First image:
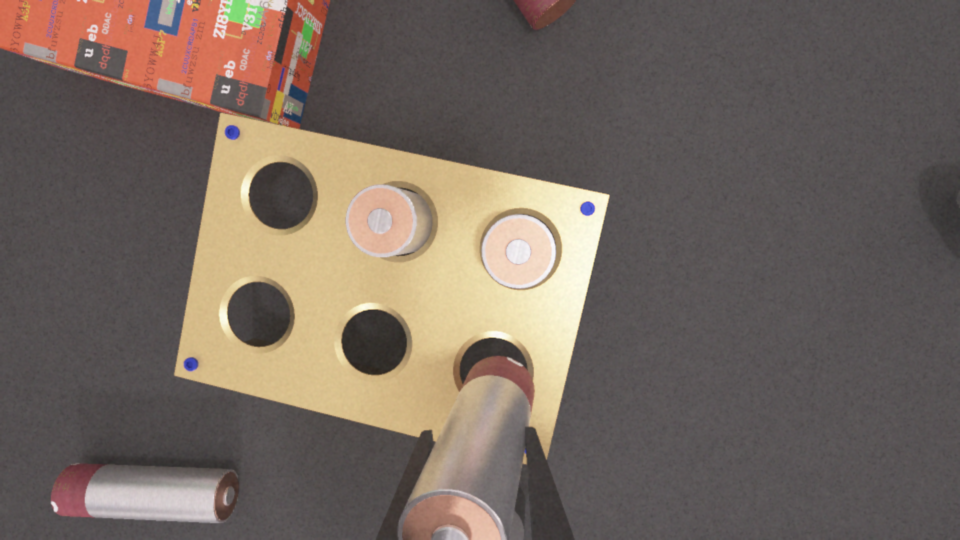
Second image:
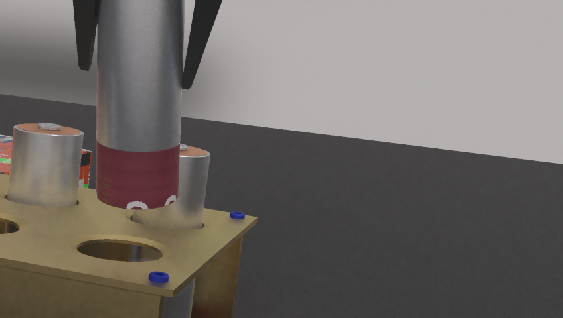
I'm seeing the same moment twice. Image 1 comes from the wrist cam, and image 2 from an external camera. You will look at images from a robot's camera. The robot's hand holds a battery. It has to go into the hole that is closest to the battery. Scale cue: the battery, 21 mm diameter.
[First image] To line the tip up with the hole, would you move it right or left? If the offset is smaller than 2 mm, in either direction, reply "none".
Left
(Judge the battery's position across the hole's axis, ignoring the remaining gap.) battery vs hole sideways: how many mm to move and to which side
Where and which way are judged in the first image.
3.1 mm, left
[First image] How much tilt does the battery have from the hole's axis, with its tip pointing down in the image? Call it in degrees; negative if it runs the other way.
-8
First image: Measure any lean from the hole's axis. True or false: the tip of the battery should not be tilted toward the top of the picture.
True
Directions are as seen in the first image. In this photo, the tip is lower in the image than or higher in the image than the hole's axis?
Lower
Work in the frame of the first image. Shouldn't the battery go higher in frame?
Yes
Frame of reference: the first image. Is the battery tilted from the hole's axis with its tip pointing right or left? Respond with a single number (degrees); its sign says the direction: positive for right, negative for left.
+4
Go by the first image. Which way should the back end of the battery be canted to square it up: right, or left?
It should be canted right.
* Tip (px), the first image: (499, 388)
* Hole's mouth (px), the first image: (493, 371)
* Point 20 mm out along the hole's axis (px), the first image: (488, 388)
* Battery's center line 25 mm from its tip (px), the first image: (487, 427)
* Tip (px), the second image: (137, 196)
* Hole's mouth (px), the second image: (120, 247)
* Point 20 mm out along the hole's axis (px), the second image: (128, 172)
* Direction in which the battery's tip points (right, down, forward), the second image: [-0.07, 0.95, 0.30]
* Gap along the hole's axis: 14.5 mm
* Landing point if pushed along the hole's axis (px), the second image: (131, 250)
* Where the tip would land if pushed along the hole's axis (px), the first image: (502, 376)
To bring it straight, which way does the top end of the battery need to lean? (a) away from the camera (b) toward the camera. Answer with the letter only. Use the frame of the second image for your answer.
a
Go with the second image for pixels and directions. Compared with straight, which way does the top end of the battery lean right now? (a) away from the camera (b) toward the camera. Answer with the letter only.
b
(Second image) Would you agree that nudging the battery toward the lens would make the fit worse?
Yes
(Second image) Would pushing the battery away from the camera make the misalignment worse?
No
